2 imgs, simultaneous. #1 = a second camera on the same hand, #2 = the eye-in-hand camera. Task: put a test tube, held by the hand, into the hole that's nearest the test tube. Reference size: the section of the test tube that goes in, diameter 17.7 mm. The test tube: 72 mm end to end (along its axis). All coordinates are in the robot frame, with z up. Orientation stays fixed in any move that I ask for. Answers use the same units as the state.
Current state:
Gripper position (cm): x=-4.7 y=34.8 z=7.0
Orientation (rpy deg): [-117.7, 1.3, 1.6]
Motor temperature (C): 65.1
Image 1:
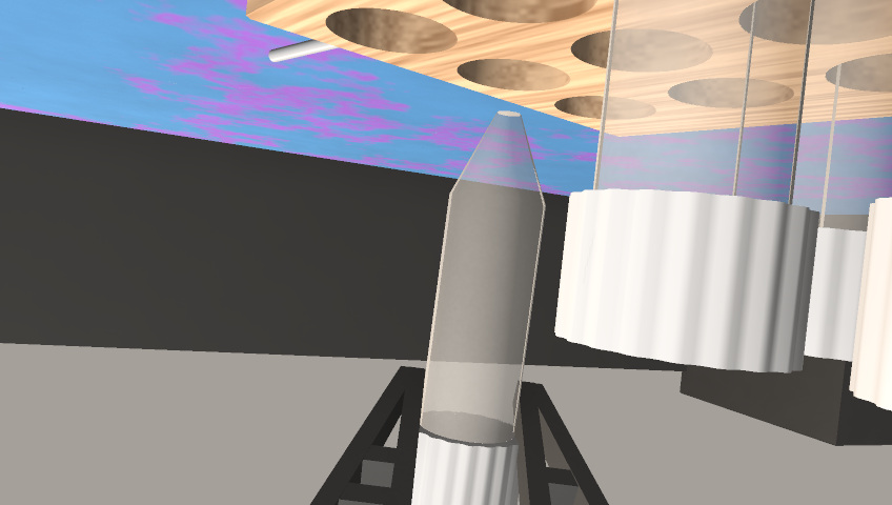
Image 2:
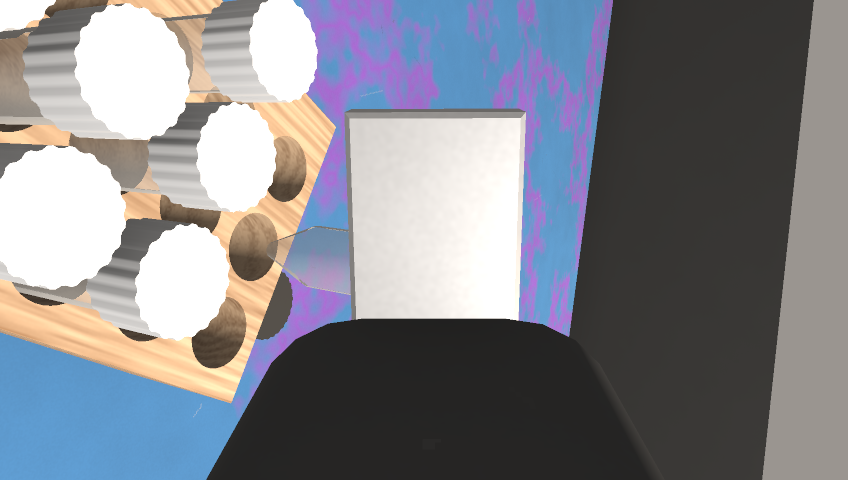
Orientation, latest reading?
[-117.7, 1.3, 1.6]

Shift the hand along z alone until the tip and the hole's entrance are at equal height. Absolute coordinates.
x=-4.7 y=34.8 z=6.3

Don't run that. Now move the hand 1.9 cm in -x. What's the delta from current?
x=-1.9 y=0.0 z=0.0
